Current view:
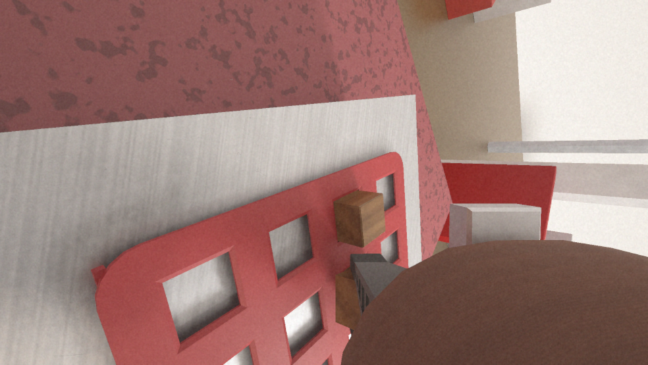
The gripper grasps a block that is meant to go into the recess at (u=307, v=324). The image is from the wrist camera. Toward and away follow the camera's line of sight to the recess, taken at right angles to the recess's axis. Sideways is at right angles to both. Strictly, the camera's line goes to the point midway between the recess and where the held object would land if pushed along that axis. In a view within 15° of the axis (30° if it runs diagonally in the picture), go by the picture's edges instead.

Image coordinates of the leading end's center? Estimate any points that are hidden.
x=348, y=290

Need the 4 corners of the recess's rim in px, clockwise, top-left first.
x=285, y=318, x=320, y=291, x=325, y=329, x=293, y=360

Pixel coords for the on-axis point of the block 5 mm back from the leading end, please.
x=356, y=293

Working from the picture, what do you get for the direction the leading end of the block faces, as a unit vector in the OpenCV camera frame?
[-0.76, -0.02, 0.65]

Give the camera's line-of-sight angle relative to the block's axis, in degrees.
58 deg

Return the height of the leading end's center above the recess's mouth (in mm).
13 mm

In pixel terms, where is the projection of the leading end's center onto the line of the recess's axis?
x=325, y=335

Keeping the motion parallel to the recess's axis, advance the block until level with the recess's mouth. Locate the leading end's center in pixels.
x=330, y=283

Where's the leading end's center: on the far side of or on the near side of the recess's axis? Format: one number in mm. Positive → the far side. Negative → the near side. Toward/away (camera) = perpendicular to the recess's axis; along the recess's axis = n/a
4

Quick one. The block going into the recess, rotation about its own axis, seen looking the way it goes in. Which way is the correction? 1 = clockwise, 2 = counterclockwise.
2

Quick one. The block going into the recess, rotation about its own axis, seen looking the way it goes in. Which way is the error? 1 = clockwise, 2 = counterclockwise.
1

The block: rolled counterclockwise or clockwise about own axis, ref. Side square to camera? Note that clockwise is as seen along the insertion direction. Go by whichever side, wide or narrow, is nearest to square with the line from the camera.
counterclockwise

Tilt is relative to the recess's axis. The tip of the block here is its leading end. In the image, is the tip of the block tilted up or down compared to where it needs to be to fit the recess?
down

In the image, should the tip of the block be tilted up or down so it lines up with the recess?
up
